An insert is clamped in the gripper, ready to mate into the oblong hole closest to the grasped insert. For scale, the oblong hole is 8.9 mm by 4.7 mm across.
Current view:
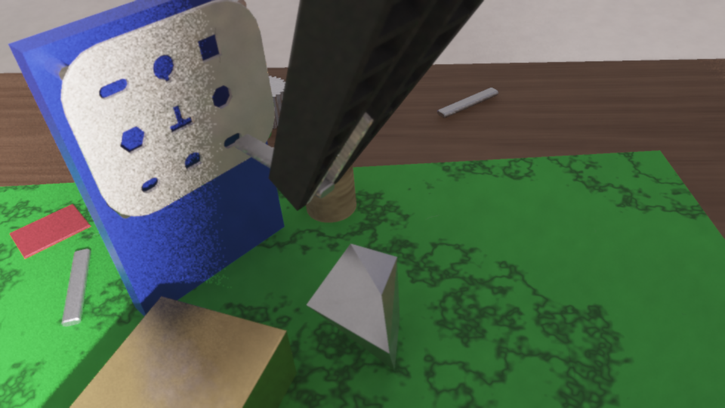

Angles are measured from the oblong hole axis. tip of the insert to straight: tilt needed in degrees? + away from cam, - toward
+4.1°
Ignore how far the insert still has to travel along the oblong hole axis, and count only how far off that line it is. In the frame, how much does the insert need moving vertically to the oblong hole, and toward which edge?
1.7 mm, toward the bottom edge
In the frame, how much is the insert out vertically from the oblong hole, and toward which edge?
1.7 mm, toward the top edge
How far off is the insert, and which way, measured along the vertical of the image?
1.7 mm toward the top
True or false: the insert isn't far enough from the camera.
True
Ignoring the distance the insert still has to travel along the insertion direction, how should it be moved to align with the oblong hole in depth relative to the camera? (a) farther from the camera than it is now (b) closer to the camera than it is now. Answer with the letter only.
a
